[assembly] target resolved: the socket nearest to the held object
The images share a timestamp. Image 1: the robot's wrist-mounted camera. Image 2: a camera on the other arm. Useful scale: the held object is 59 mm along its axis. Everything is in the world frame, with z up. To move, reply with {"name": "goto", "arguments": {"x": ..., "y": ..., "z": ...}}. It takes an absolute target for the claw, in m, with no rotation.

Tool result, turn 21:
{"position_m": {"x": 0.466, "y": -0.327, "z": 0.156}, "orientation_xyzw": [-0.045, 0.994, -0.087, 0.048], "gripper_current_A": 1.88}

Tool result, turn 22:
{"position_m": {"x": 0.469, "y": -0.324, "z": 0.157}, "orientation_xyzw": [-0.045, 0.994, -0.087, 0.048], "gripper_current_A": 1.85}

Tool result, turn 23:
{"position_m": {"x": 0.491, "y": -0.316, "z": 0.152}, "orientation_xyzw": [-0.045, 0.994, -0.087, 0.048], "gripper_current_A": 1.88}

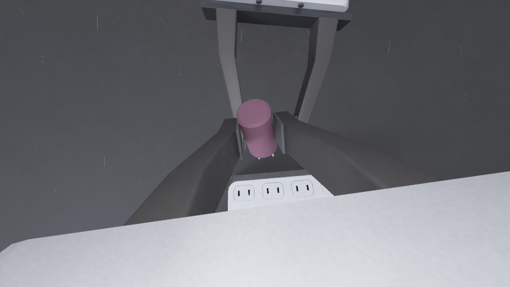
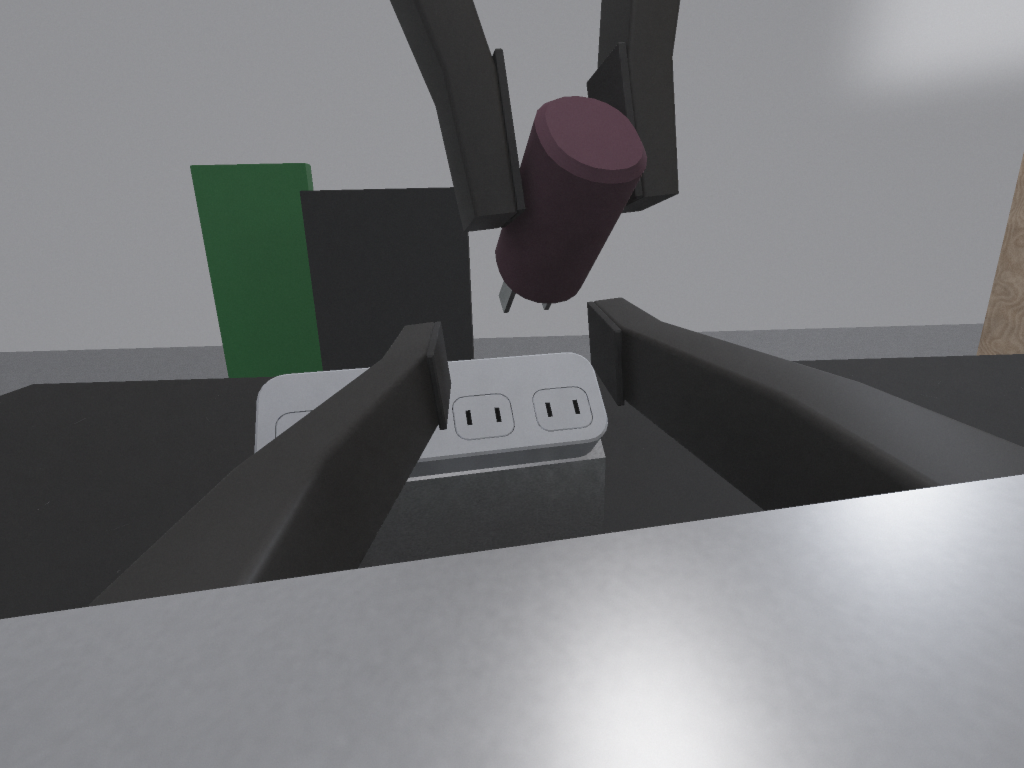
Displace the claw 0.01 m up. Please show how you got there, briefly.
Now at {"x": 0.491, "y": -0.316, "z": 0.152}
Move by {"x": 0.000, "y": 0.000, "z": 0.010}
x: 0.491 + 0.000 = 0.491
y: -0.316 + 0.000 = -0.316
z: 0.152 + 0.010 = 0.162
=> {"name": "goto", "arguments": {"x": 0.491, "y": -0.316, "z": 0.162}}
